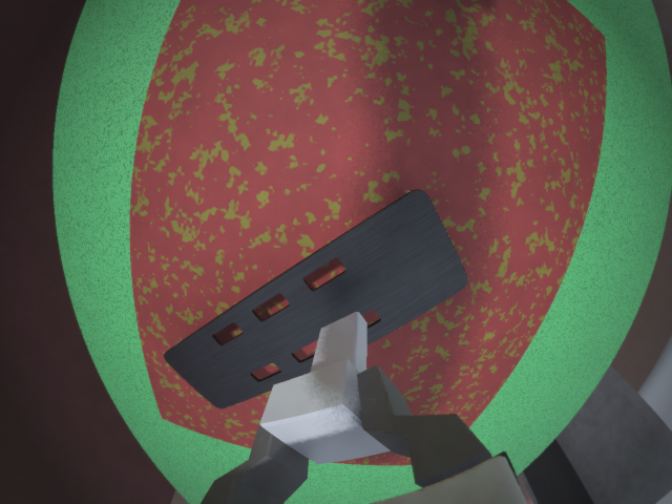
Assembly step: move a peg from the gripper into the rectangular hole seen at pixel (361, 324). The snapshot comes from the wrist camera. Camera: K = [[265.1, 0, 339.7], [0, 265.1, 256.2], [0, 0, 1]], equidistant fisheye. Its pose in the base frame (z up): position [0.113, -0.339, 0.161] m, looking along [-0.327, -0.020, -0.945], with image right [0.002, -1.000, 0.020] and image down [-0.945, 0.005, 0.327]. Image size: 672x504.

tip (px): x=343, y=327
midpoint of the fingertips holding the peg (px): x=331, y=408
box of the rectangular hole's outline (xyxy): [340, 308, 382, 338]
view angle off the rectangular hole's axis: 34°
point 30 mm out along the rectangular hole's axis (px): x=366, y=355
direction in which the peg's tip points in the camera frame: [0.09, -0.38, 0.92]
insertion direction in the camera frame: [-0.02, -0.33, 0.94]
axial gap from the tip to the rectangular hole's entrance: 22.0 mm
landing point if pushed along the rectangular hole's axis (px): x=342, y=305
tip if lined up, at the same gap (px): x=365, y=346
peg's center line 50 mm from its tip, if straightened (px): x=347, y=402
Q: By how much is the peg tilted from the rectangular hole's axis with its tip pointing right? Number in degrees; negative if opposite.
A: 7
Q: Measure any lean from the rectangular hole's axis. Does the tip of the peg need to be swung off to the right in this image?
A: No.
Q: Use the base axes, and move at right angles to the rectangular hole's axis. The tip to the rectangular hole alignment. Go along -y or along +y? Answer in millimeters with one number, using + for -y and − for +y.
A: 11.8
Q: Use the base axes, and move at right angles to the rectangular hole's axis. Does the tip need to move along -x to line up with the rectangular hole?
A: yes
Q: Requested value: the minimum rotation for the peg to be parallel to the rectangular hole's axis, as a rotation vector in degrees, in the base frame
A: [6, 3, 0]
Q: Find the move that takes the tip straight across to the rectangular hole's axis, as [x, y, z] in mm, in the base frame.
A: [-13.2, -11.8, 0.0]
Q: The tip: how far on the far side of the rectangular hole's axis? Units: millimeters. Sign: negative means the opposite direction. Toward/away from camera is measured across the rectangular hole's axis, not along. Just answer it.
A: -14.5
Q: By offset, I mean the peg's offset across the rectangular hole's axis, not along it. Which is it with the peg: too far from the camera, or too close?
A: Too close to the camera, 14.5 mm.
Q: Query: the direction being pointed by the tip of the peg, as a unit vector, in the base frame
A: [0.06, -0.11, -0.99]
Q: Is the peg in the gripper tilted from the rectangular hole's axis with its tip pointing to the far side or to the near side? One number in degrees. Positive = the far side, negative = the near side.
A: -3
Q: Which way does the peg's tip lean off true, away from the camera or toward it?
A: Toward
